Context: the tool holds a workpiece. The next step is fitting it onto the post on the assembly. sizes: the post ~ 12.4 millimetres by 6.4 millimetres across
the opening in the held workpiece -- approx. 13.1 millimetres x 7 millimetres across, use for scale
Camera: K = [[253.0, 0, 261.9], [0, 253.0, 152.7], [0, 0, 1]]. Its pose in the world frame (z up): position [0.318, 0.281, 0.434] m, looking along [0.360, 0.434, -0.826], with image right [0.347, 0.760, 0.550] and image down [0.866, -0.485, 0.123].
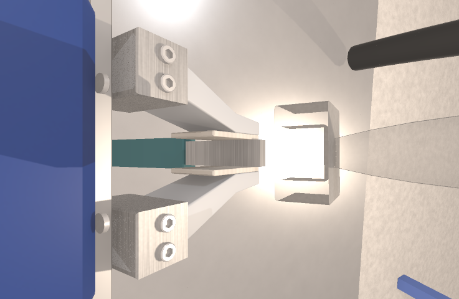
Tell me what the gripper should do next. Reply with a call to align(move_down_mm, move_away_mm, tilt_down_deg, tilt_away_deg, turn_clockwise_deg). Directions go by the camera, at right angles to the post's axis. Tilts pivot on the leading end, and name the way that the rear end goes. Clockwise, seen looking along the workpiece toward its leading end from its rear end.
align(0.0, 44.6, 0, 0, 0)
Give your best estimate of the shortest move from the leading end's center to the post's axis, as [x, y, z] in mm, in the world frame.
[21.1, 31.9, -23.0]
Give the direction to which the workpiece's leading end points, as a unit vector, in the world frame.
[-0.16, -0.51, -0.85]
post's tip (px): (262, 153)
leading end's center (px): (285, 153)
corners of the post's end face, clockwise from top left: (259, 139), (265, 140), (265, 166), (259, 166)
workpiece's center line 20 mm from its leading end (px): (369, 152)
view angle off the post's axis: 65.1 degrees
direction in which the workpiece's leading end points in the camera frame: [-0.91, 0.01, 0.42]
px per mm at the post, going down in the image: 2.2
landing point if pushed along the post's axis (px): (200, 153)
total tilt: 0.4 degrees
